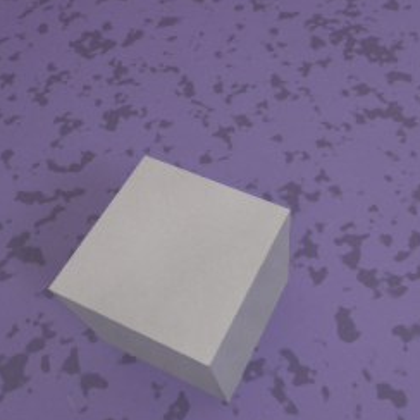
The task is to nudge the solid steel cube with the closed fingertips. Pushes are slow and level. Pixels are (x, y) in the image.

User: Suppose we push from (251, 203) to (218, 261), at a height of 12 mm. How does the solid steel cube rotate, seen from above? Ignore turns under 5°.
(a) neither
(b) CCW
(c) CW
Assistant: a
